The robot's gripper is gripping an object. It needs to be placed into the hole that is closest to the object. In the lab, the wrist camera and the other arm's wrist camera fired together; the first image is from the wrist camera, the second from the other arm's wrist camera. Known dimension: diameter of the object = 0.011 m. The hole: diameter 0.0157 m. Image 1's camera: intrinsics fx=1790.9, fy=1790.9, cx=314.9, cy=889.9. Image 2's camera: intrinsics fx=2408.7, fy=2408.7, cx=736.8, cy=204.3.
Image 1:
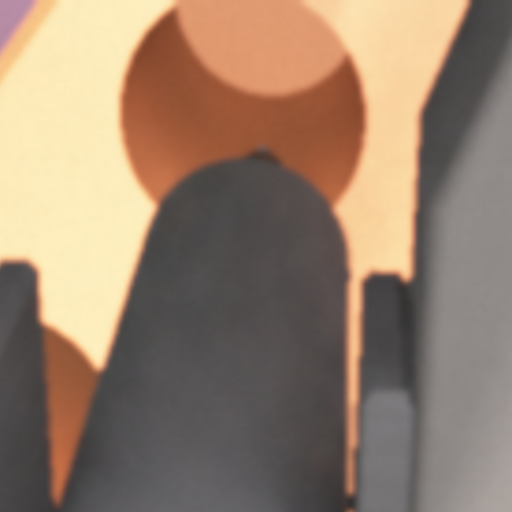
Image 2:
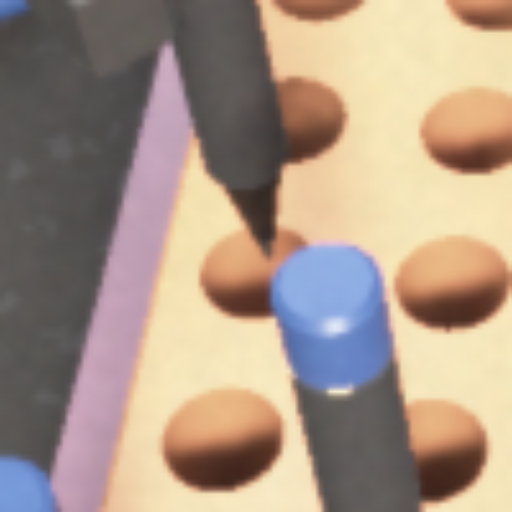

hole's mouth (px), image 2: (258, 272)
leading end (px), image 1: (263, 156)

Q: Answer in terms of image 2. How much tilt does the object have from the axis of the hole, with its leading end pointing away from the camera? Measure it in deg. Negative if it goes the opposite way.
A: 0

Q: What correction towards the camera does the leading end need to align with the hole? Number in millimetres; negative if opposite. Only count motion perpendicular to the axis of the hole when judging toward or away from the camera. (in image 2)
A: -0.6

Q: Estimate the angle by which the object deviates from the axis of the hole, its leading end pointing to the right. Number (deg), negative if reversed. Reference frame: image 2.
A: 0
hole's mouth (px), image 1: (242, 121)
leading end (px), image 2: (269, 256)
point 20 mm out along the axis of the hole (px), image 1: (222, 213)
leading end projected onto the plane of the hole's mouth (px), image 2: (272, 272)

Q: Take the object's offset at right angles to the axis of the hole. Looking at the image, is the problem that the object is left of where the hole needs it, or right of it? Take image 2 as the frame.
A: It's right of it.

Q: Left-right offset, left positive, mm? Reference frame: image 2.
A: -1.8 mm
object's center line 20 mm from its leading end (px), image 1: (247, 256)
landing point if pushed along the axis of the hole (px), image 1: (266, 140)
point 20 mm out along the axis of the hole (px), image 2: (237, 182)

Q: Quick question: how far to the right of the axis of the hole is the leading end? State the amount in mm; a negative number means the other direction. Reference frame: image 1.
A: 1.5

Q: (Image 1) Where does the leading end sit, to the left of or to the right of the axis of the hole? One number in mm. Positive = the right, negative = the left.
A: 1.5
